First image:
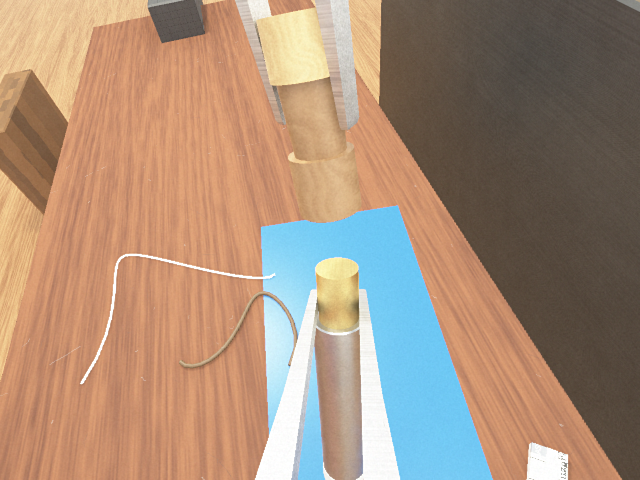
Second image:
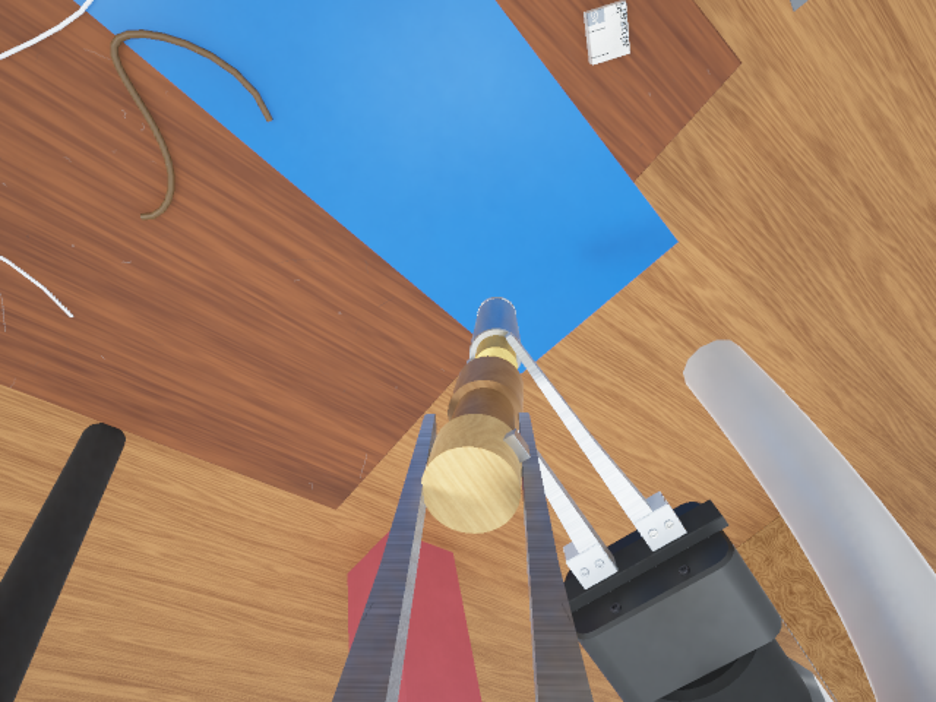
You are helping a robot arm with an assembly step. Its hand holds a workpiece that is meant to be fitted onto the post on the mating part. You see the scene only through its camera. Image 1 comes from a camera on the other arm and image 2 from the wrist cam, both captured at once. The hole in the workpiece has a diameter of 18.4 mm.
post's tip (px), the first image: (336, 268)
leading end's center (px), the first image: (330, 208)
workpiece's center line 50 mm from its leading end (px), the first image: (306, 72)
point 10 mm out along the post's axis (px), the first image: (336, 246)
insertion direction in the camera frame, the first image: [0.05, 0.90, 0.44]
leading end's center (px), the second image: (490, 387)
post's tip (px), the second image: (495, 368)
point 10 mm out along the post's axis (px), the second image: (495, 375)
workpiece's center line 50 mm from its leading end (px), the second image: (476, 456)
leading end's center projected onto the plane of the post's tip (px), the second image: (491, 368)
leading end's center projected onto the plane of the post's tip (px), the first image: (333, 266)
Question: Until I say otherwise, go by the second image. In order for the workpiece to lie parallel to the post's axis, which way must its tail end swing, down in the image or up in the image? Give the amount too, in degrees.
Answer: up, 7°
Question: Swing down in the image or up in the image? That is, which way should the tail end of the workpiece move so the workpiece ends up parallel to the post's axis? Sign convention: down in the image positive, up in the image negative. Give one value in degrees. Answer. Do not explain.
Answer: -7
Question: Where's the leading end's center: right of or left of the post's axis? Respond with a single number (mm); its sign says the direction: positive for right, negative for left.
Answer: -1.8
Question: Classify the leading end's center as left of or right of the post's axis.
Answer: left
